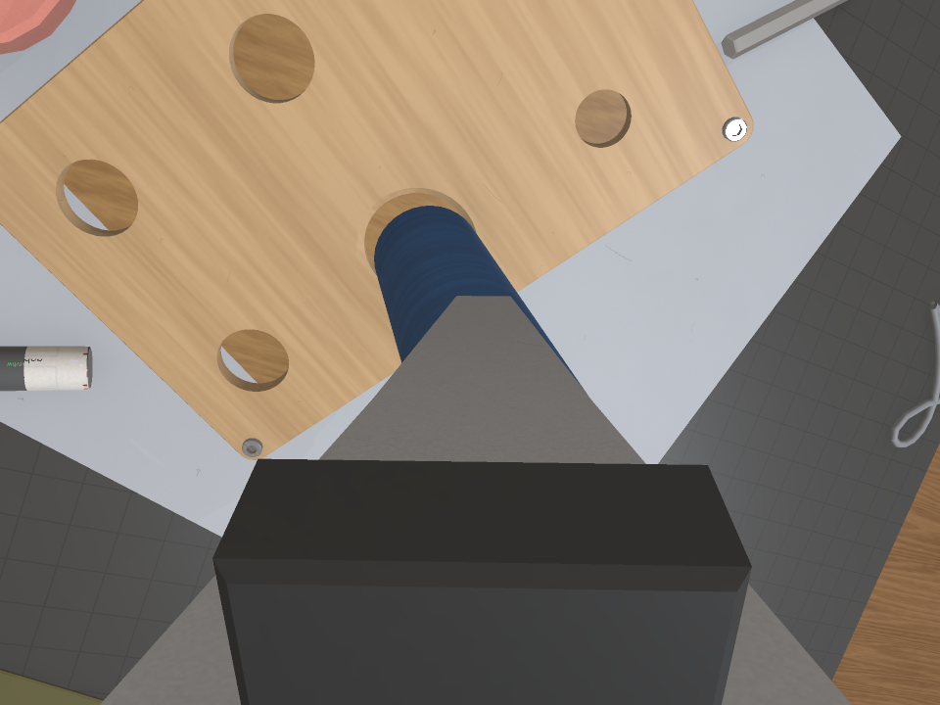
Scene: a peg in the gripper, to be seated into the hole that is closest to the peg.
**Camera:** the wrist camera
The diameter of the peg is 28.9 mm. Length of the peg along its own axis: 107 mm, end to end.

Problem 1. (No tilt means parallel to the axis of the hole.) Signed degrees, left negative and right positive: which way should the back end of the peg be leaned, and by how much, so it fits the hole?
-9°
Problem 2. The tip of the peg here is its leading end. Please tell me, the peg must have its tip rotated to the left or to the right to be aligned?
To the right.
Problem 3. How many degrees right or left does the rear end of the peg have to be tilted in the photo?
9° left.
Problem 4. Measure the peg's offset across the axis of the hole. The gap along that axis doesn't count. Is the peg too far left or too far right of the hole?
right
